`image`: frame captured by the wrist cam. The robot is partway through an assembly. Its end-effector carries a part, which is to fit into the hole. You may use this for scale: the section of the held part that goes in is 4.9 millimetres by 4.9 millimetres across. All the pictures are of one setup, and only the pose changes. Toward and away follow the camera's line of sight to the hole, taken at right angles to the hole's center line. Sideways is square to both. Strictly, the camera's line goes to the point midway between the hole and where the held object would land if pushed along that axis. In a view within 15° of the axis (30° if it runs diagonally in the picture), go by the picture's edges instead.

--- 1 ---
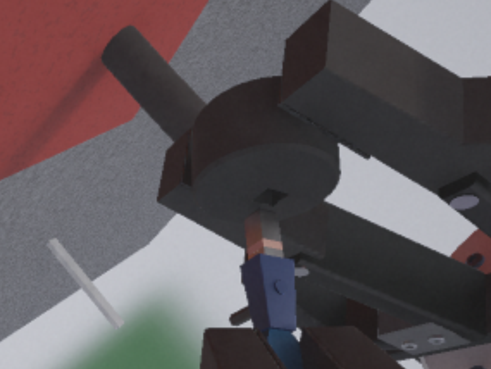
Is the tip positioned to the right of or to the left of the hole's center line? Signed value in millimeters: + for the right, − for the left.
-2

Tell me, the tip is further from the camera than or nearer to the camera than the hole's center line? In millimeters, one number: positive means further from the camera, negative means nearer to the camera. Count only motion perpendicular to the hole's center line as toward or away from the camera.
3

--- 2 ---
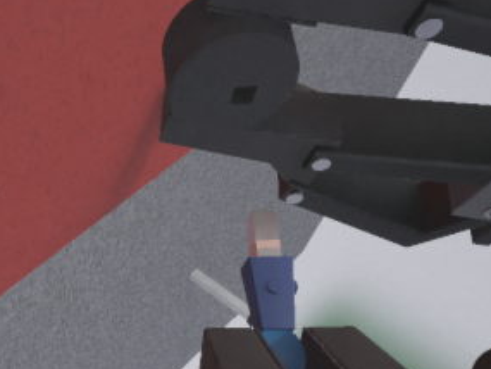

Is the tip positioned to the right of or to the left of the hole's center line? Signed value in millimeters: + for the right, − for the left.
-1

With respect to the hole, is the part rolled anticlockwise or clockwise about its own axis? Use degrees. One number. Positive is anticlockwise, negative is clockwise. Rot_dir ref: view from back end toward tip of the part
0

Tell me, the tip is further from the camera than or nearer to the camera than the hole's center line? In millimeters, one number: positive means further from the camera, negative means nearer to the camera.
4
